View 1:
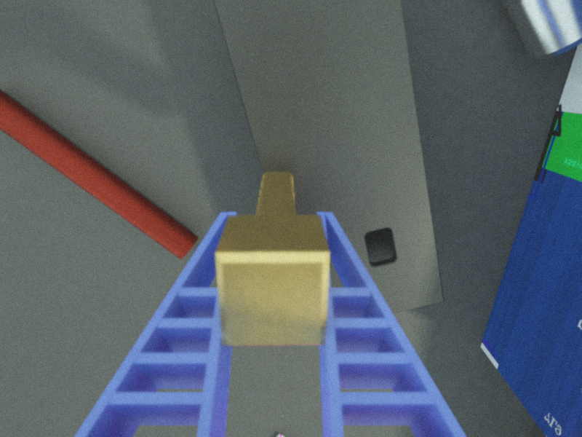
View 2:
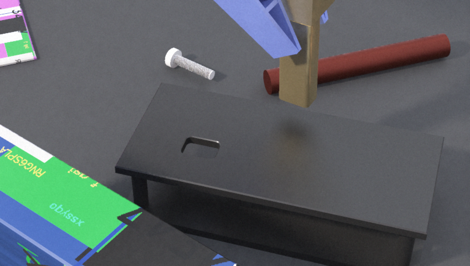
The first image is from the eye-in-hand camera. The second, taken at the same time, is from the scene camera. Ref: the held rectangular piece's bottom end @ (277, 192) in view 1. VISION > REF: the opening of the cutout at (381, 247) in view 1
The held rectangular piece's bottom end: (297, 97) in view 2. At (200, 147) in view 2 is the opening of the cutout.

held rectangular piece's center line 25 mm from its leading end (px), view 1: (276, 231)
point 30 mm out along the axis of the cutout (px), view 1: (412, 303)
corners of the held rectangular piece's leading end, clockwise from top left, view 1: (262, 171), (292, 171), (292, 212), (263, 212)
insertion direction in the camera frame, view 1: [-0.01, -0.33, 0.94]
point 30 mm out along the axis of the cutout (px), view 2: (198, 75)
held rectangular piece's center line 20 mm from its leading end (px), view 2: (299, 48)
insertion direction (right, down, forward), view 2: [0.00, 0.73, 0.68]
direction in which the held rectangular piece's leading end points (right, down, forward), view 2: [0.03, 0.75, 0.66]
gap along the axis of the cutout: 7.5 mm
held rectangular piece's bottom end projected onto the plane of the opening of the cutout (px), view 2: (296, 114)
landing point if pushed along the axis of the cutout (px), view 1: (278, 184)

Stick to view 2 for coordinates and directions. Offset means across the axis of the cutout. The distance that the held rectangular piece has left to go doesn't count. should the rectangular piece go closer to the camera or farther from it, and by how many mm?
closer to the camera, 17.0 mm

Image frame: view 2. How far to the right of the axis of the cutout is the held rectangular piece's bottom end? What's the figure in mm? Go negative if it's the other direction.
31.5

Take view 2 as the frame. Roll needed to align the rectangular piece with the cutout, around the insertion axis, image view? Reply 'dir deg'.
ccw 14

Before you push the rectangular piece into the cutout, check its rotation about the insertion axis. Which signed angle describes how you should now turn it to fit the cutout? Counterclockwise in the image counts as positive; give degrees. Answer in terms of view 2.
+14°

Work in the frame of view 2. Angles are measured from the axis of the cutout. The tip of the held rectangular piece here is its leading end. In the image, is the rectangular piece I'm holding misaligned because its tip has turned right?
Yes

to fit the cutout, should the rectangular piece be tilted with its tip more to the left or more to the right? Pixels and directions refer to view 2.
left

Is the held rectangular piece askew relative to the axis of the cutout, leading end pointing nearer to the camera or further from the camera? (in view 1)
nearer

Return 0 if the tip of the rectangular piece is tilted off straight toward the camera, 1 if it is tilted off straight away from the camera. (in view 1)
0
